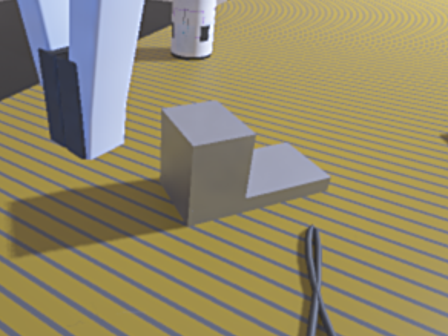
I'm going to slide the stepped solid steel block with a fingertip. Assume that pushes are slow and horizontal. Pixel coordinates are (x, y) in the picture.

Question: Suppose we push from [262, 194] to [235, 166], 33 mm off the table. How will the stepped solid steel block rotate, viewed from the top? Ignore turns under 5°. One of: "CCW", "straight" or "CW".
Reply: straight
